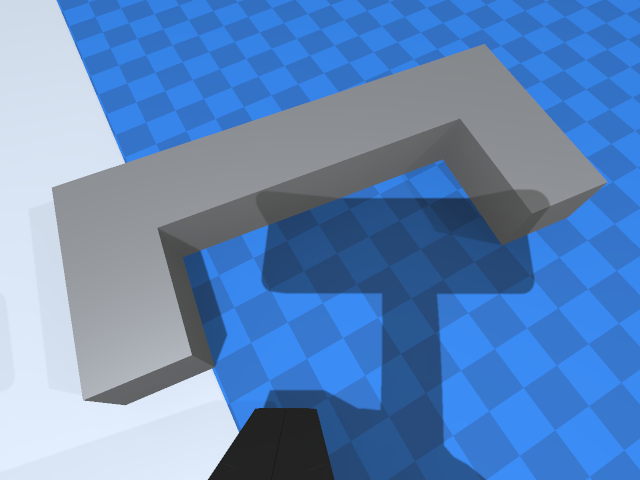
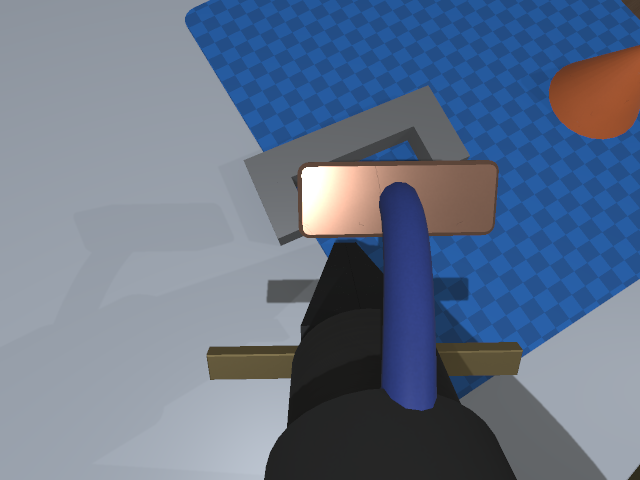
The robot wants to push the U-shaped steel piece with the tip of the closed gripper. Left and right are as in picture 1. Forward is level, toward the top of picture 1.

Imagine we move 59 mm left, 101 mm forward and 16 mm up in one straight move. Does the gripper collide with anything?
Yes.

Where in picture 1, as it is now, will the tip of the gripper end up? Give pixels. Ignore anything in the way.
(108, 65)
